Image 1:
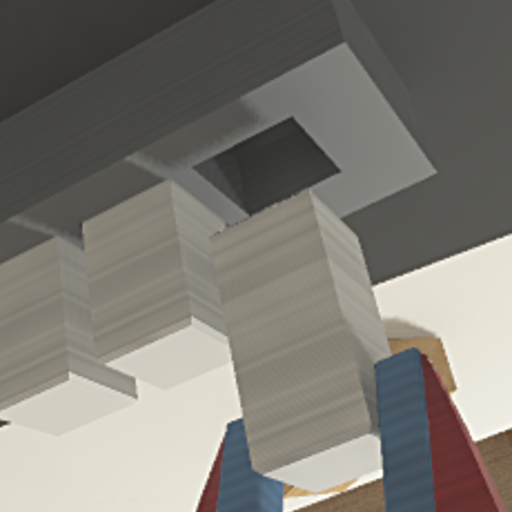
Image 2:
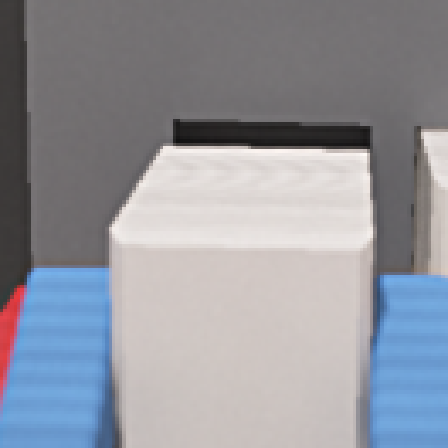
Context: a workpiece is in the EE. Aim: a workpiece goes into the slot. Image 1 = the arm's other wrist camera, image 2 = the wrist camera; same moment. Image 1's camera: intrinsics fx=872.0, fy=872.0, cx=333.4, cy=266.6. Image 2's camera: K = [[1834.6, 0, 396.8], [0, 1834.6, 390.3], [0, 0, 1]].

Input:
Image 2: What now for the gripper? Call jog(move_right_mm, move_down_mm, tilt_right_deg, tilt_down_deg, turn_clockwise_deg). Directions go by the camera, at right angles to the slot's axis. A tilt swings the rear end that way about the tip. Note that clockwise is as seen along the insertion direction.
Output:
jog(0.0, 0.1, 0, 0, 0)
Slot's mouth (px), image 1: (269, 169)
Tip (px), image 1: (284, 232)
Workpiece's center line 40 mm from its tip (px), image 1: (337, 451)
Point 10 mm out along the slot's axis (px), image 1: (280, 214)
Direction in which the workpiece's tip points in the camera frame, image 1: [-0.23, -0.84, 0.49]
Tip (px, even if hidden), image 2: (265, 246)
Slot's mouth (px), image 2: (271, 220)
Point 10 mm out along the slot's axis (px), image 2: (267, 239)
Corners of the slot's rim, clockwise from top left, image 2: (172, 119), (372, 125), (366, 318), (172, 313)
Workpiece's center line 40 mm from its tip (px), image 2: (242, 354)
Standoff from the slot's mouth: 14 mm
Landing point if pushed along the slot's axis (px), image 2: (271, 219)
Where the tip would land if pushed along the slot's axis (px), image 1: (269, 169)
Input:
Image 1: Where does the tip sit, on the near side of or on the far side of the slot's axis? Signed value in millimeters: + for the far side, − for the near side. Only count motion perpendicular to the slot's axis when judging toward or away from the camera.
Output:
0
